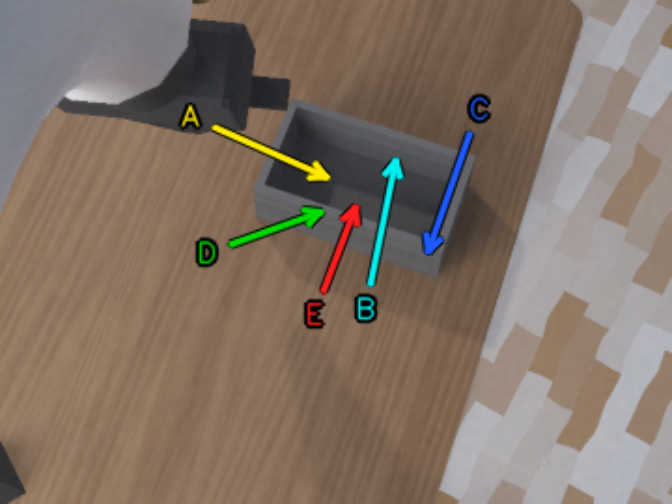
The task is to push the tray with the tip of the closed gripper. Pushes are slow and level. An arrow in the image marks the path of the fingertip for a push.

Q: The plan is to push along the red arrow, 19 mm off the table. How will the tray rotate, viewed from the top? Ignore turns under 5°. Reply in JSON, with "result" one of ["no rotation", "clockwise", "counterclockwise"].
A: {"result": "no rotation"}

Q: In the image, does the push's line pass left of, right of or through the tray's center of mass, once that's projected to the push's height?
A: Through it

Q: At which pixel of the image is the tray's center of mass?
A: (363, 190)

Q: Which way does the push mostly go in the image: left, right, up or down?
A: up

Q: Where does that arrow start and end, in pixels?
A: From (323, 290) to (355, 207)
